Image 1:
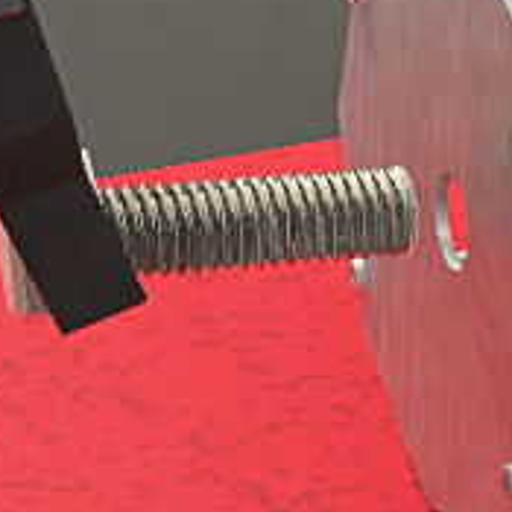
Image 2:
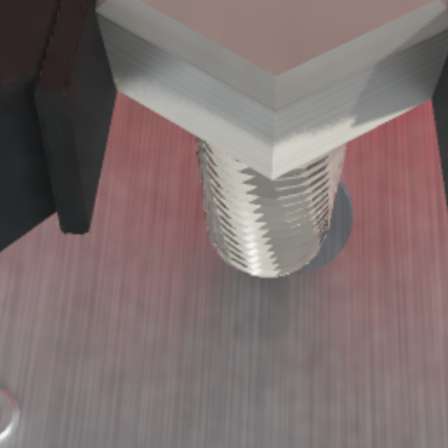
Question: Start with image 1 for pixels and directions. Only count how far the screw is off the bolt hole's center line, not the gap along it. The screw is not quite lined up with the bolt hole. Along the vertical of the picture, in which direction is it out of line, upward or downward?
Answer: Upward
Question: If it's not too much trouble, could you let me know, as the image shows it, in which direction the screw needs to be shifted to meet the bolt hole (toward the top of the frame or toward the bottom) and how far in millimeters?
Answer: Toward the bottom of the frame, 2.7 mm
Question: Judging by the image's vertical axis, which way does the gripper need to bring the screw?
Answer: Down
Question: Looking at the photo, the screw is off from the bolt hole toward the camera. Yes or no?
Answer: Yes
